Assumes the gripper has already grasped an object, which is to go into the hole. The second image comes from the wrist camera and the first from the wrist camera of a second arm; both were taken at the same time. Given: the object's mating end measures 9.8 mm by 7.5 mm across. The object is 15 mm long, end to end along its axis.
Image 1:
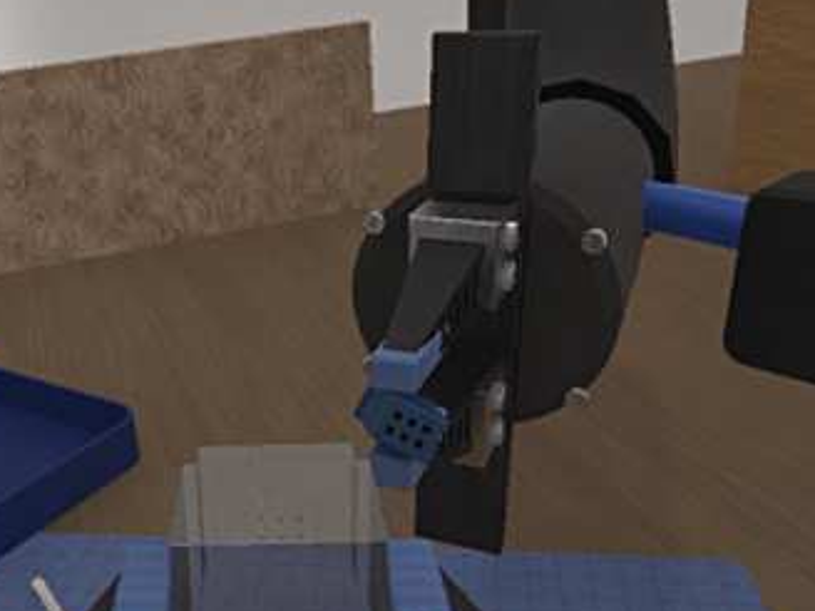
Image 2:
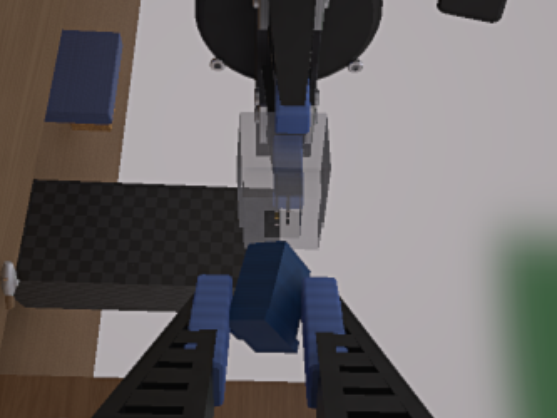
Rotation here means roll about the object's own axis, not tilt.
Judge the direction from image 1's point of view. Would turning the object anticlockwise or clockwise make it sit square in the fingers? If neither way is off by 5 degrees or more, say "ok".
anticlockwise
